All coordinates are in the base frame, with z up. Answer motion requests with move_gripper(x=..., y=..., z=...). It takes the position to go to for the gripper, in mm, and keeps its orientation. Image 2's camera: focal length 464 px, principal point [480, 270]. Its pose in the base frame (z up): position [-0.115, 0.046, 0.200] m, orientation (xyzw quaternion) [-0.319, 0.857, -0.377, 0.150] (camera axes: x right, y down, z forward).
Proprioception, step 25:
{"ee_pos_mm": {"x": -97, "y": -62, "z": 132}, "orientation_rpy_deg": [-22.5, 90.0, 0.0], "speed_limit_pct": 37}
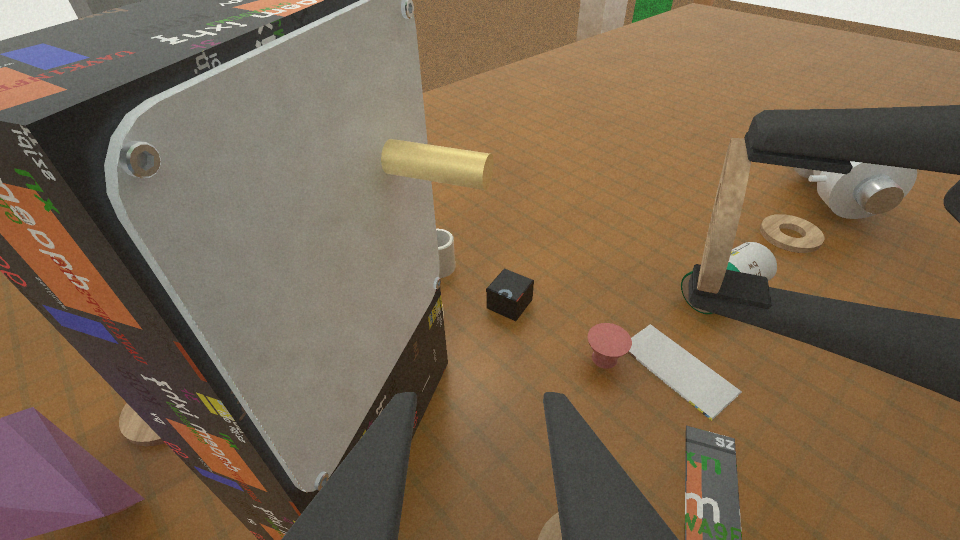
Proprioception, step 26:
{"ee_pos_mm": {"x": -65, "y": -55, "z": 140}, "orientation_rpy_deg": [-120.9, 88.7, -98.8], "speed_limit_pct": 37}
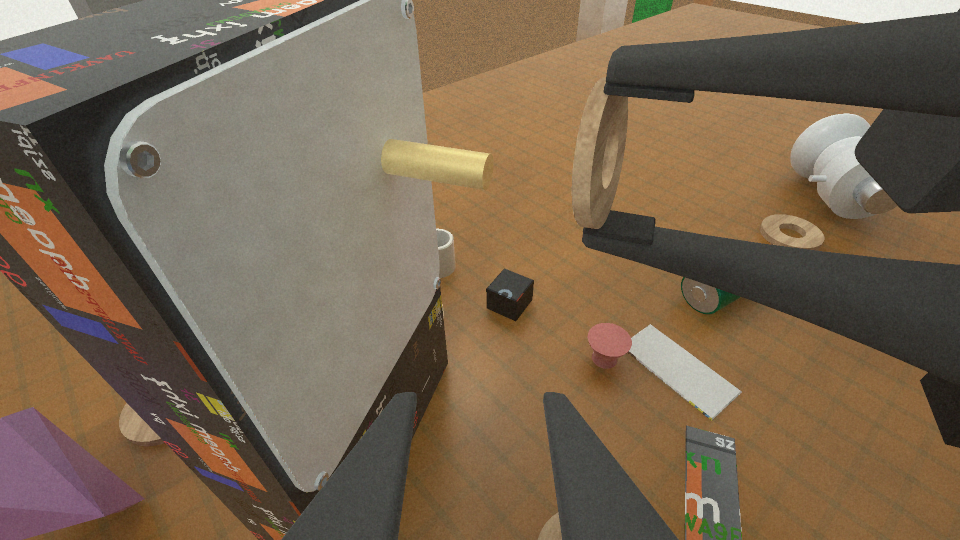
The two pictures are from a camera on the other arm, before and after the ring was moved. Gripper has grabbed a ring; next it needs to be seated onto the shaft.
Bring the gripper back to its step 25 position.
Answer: move_gripper(x=-97, y=-62, z=132)
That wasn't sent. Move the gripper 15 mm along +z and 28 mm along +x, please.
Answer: move_gripper(x=-37, y=-55, z=155)
